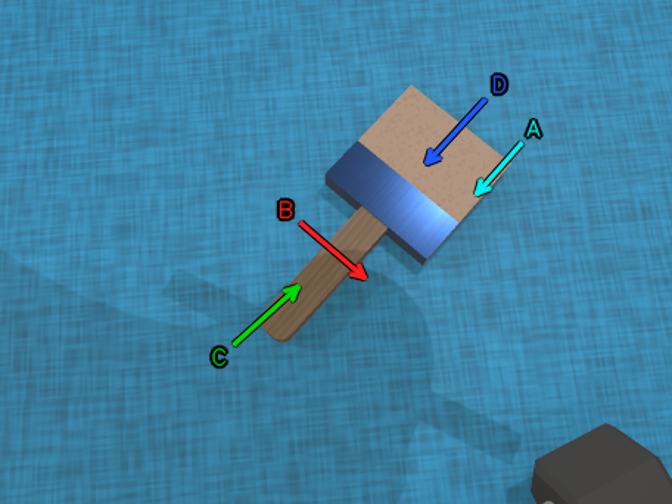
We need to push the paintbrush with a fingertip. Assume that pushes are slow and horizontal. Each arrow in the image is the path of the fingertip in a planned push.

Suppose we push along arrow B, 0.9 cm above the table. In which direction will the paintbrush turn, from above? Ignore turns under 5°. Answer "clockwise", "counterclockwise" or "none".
counterclockwise
